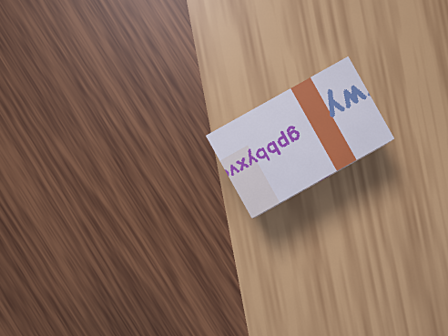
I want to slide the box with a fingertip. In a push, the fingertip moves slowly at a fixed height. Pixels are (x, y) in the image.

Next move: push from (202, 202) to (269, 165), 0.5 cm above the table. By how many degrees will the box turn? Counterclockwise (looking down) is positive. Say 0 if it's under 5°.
0
